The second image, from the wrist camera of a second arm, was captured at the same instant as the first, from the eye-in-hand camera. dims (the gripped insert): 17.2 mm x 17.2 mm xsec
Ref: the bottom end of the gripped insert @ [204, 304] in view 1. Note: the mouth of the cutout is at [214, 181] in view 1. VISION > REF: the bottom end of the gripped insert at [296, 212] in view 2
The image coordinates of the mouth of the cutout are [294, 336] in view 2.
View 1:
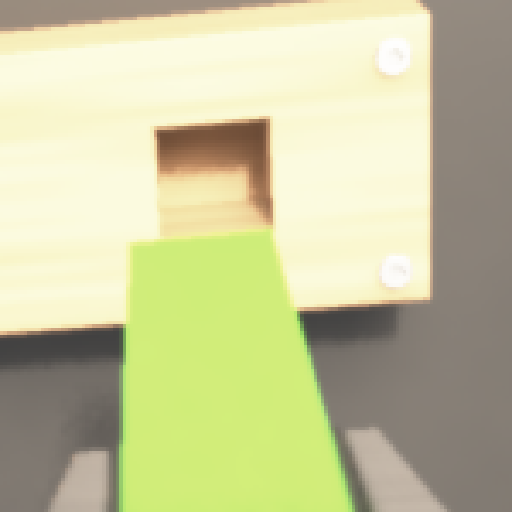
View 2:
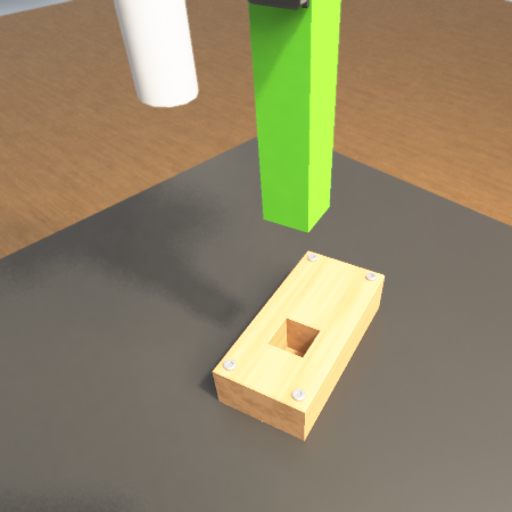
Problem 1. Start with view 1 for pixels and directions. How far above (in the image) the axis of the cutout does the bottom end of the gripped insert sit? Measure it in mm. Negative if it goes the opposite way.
-0.6
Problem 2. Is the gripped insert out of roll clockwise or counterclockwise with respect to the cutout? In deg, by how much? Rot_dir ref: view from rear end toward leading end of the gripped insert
0 deg
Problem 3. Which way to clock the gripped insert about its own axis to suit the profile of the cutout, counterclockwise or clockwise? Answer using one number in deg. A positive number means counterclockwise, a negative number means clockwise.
0
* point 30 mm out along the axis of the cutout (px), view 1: [223, 231]
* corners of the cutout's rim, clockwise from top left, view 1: [153, 129], [269, 119], [273, 232], [161, 241]
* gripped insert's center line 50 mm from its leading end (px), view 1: [223, 460]
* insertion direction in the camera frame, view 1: [0.07, -0.43, 0.90]
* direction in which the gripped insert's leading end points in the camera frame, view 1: [0.07, -0.43, 0.90]
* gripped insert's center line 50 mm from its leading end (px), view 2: [295, 55]
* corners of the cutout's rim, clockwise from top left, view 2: [286, 317], [320, 330], [302, 356], [267, 342]
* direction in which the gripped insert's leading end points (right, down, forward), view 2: [0.00, 0.67, 0.74]
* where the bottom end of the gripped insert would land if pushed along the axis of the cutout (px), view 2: [297, 330]
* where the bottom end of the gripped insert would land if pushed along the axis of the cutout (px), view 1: [190, 184]
